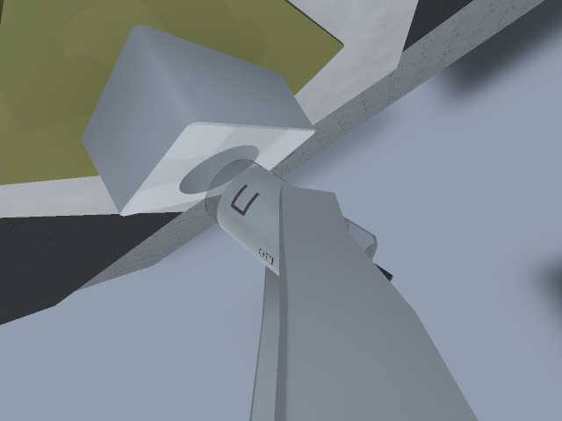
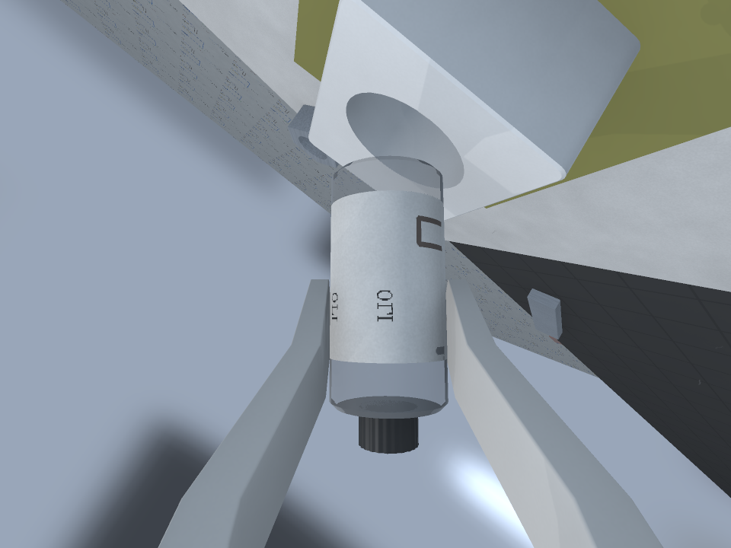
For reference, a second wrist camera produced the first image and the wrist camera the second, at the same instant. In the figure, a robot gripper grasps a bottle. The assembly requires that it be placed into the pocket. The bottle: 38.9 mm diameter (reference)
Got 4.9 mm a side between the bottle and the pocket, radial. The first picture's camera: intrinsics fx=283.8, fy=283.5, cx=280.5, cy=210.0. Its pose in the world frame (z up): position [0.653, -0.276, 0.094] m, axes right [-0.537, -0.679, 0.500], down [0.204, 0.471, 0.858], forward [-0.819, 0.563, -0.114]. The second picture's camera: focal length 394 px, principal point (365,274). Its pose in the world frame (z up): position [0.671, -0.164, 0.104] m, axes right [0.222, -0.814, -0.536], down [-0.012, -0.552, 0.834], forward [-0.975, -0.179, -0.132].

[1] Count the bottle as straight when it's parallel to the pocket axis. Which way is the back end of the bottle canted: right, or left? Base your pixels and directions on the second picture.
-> It's canted right.
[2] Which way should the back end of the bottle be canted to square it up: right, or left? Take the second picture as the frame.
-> It should be canted left.
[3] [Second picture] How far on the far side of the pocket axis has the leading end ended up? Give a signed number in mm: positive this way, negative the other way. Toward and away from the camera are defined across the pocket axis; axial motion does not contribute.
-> -0.4
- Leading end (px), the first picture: (232,190)
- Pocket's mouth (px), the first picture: (220,171)
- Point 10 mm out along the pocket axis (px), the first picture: (229,186)
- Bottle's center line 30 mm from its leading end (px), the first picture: (271,217)
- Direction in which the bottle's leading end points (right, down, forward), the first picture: [-0.72, -0.50, 0.48]
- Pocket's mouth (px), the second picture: (403,145)
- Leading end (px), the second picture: (386,176)
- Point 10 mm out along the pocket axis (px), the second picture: (388,168)
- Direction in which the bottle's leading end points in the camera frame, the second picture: [0.00, -0.99, 0.12]
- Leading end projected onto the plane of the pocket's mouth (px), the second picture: (406,147)
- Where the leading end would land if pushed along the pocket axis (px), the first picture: (221,170)
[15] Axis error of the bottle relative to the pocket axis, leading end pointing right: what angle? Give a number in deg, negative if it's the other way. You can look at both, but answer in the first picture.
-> -19.1
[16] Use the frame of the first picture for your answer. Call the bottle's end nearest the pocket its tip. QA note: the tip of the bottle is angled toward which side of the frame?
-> Left
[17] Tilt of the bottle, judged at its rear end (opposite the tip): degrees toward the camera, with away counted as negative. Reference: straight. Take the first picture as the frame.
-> 26.8°
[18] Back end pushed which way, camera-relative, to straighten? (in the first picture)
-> Away from the camera.
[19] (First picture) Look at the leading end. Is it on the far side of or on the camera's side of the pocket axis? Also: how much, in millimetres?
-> Camera's side, 1.1 mm
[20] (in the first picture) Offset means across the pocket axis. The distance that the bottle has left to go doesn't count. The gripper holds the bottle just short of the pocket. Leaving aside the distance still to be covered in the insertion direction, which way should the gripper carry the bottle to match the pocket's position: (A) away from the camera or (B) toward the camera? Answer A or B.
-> A
